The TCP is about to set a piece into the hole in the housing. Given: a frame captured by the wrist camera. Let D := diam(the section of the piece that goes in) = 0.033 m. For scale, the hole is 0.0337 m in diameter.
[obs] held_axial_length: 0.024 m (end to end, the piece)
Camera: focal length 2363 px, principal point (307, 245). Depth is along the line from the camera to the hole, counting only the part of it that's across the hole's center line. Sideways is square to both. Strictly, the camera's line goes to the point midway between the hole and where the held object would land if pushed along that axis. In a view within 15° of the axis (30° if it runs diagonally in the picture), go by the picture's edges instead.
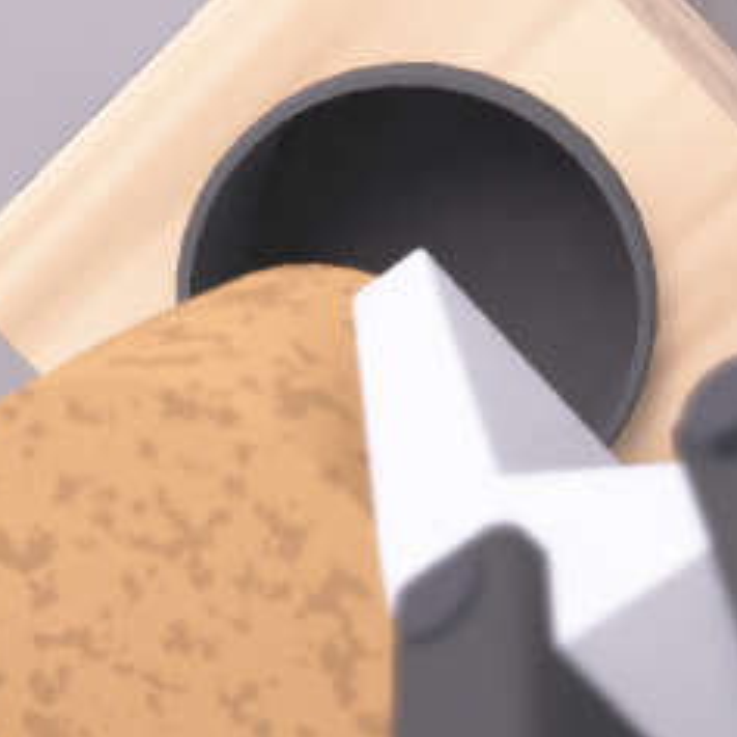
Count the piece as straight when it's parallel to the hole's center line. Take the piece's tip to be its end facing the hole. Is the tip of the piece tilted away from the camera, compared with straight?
No

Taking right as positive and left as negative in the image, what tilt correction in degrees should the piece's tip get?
-9°

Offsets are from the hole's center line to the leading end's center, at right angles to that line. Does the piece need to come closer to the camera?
Yes.

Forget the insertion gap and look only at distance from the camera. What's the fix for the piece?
Move it toward the camera.
